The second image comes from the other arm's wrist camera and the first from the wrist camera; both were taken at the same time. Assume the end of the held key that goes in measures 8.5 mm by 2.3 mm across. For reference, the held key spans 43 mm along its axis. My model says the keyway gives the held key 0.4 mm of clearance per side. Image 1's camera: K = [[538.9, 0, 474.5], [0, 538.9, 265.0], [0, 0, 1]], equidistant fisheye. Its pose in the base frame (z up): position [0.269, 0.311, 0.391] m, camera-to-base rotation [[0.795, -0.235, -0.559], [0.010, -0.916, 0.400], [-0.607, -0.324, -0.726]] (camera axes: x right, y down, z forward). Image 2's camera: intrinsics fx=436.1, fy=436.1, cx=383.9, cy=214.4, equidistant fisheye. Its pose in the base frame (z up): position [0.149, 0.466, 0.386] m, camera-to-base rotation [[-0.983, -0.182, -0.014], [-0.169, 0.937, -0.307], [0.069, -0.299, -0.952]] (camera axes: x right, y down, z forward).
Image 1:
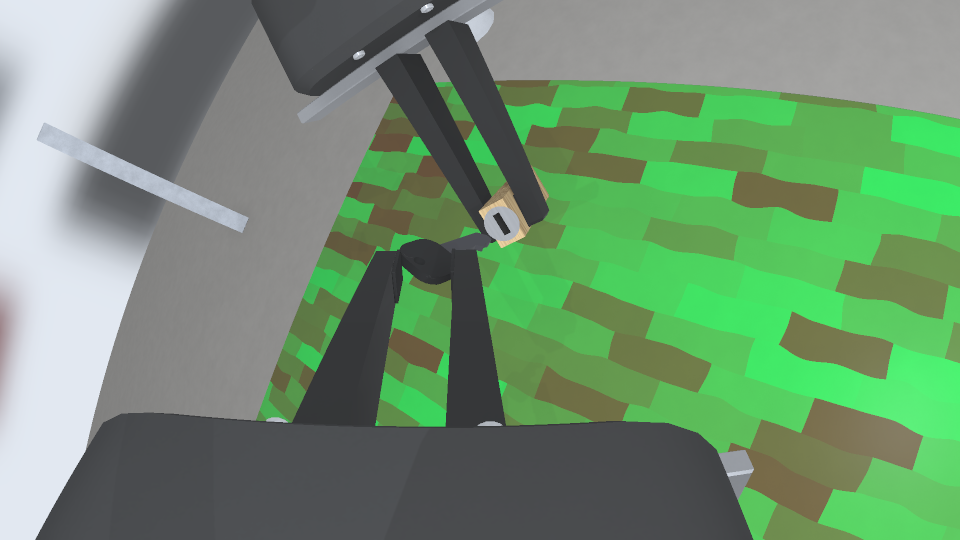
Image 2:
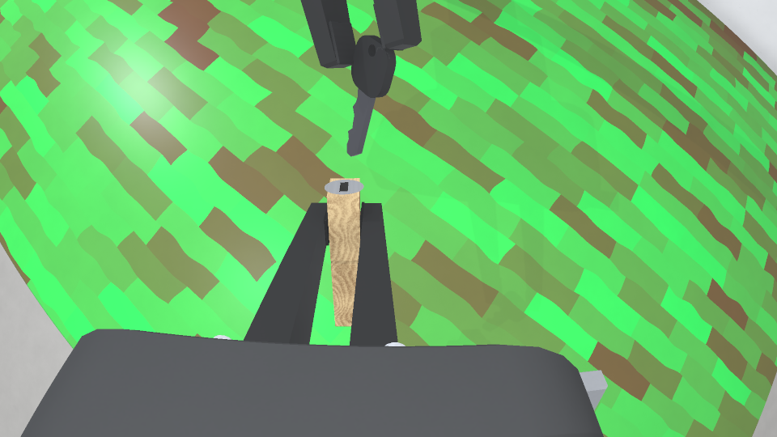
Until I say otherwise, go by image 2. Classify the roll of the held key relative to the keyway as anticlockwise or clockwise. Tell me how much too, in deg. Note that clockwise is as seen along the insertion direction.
anticlockwise, 34°
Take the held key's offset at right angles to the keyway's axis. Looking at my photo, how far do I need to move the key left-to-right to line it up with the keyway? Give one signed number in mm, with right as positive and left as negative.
-3 mm
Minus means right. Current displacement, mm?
-3 mm
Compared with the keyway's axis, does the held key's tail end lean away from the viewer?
no
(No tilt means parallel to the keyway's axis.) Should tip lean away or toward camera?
toward
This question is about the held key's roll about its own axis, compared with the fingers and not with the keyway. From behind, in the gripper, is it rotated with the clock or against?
with
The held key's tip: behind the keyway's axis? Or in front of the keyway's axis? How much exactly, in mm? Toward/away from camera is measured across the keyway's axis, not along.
behind, 1 mm
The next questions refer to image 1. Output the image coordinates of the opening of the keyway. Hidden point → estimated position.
(501, 223)
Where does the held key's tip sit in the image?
(488, 239)
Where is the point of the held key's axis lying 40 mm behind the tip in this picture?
(417, 265)
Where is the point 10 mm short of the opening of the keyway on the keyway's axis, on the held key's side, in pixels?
(495, 232)
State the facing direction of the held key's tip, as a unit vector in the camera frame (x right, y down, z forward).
[0.58, -0.24, 0.78]
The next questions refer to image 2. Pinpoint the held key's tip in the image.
(351, 154)
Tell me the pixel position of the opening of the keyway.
(344, 186)
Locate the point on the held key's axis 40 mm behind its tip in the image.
(376, 49)
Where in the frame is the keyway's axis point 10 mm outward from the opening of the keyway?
(343, 160)
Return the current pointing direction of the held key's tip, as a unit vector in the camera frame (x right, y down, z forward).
[-0.23, 0.74, 0.63]
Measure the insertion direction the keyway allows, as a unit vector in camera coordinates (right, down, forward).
[0.00, 0.90, 0.43]
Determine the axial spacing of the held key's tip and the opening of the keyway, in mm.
12 mm
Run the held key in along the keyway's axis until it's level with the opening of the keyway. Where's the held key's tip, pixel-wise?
(352, 186)
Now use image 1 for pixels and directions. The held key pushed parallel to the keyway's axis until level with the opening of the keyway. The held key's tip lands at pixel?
(496, 228)
